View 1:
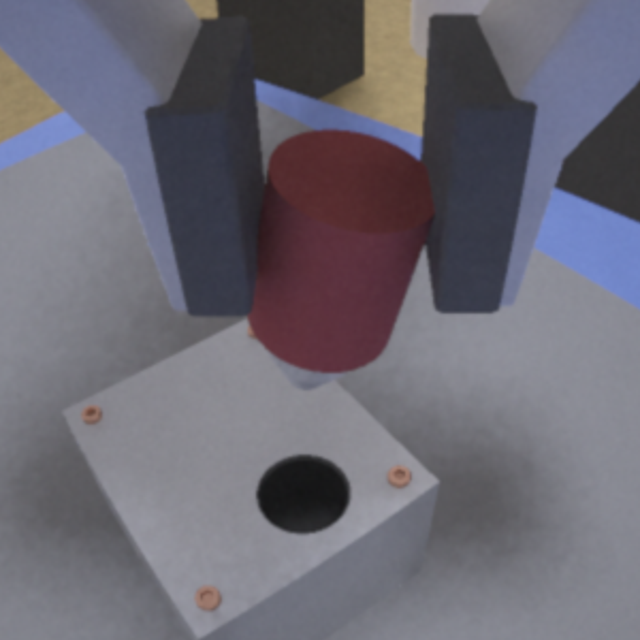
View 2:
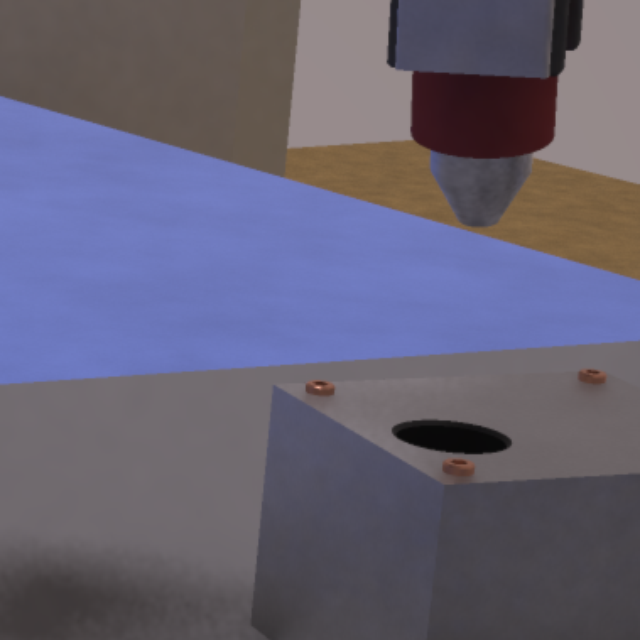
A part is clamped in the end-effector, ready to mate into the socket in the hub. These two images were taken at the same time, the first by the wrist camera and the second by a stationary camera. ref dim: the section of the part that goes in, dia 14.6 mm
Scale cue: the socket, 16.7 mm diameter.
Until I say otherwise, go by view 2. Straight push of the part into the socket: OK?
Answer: Not yet. Swing the part's top 4° right and 12° away from the camera, pivoting on its lower end. Shift the part 1.9 mm away from the camera. Then push it straight in.
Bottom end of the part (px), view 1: [304, 374]
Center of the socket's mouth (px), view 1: [303, 493]
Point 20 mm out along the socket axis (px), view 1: [297, 431]
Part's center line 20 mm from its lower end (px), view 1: [328, 281]
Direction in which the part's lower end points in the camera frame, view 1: [-0.18, 0.72, 0.67]
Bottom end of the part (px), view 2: [478, 219]
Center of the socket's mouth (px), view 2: [451, 436]
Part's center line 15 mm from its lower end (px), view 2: [482, 123]
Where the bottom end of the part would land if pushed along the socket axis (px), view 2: [453, 440]
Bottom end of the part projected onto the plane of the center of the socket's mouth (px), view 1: [313, 490]
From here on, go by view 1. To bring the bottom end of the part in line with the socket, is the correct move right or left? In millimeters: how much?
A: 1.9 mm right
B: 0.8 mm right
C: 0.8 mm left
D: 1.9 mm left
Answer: D
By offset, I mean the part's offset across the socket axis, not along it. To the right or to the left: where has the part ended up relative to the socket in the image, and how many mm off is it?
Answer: To the right, 1.9 mm
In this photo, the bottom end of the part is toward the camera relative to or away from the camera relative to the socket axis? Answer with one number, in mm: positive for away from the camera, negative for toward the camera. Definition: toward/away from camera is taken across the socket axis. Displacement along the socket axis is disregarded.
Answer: 0.3
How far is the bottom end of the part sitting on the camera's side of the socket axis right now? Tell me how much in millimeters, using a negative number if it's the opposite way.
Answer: -0.3
